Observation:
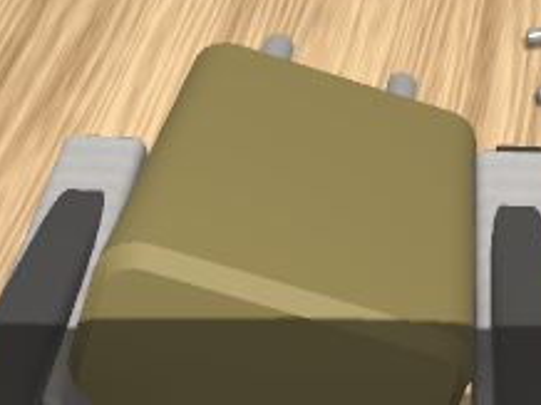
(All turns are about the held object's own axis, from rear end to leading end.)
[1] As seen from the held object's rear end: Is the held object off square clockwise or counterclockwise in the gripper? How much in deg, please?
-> clockwise, 17 deg
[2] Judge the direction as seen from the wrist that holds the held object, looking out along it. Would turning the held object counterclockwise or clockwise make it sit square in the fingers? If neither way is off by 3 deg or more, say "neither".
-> counterclockwise
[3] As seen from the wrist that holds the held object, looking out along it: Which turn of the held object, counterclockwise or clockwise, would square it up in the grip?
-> counterclockwise
